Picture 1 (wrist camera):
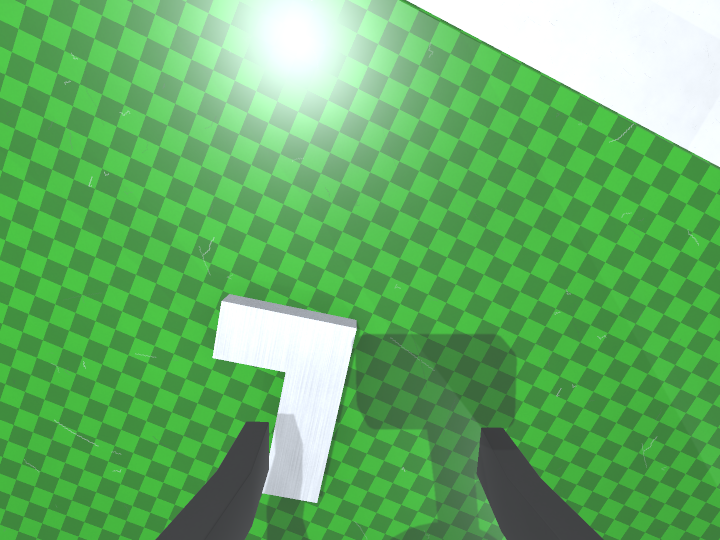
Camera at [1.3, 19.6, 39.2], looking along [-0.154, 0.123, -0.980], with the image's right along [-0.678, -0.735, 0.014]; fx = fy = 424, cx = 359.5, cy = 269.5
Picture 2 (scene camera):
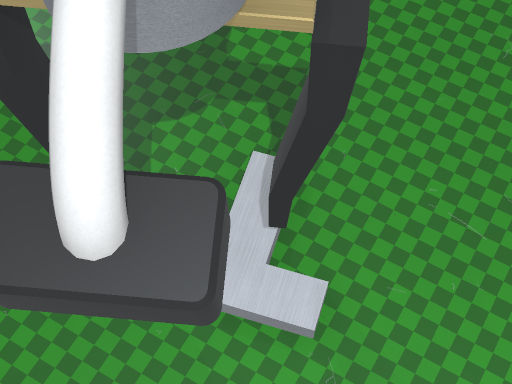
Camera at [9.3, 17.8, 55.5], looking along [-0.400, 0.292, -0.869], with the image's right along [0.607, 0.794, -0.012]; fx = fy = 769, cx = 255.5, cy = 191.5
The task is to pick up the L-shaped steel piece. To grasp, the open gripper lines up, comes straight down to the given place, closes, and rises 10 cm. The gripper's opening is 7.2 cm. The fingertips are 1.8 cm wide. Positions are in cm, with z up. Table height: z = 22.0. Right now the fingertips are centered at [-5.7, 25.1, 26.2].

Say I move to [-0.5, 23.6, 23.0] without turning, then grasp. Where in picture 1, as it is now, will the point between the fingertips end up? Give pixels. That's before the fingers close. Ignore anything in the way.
[309, 287]

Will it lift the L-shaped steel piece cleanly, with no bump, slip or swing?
No.

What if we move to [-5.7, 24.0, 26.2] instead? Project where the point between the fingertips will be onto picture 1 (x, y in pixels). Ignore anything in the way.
[398, 428]
